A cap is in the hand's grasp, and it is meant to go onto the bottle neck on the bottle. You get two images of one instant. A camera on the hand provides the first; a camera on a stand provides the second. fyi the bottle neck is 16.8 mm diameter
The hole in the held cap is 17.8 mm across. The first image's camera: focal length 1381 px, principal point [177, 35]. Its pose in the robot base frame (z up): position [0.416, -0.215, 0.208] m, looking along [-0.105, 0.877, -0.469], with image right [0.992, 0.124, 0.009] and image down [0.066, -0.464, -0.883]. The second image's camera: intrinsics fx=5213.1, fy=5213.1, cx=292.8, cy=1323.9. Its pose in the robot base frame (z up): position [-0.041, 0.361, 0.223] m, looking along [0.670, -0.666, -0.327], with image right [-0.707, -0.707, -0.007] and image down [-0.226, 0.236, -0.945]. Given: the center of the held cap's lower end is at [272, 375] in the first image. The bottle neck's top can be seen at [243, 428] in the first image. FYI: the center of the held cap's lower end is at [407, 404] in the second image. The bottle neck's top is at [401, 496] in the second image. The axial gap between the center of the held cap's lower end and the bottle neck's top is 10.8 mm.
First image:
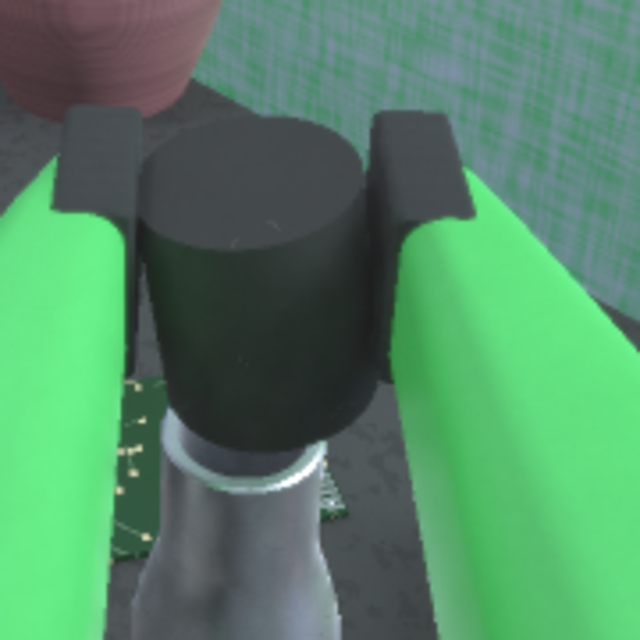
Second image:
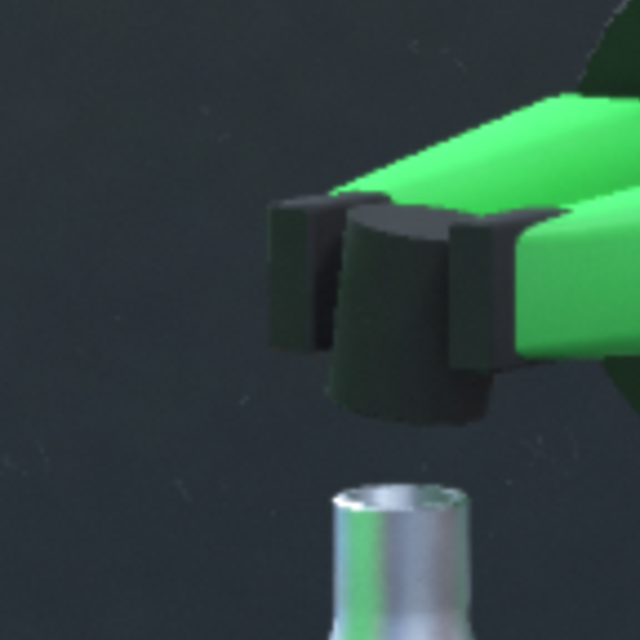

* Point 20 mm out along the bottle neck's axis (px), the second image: [401, 335]
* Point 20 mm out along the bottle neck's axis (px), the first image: [250, 270]
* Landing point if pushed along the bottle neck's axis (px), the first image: [267, 459]

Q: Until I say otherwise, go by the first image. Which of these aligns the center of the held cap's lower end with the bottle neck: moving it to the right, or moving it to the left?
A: Left

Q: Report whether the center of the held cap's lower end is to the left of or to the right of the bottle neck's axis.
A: Right
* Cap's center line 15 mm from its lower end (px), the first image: [255, 250]
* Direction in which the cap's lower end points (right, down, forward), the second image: [-0.11, 0.91, 0.40]

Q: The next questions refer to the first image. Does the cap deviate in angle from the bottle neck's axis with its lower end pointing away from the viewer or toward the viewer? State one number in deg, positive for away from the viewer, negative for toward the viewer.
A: 1

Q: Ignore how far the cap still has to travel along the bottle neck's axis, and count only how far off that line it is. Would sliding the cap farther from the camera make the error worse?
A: No

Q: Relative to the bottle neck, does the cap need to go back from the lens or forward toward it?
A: Back from the lens, 4 mm.
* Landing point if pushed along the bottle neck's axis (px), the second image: [407, 489]

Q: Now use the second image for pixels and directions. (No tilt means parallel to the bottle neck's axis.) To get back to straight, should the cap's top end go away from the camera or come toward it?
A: Away

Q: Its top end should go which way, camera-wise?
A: Away from the camera.
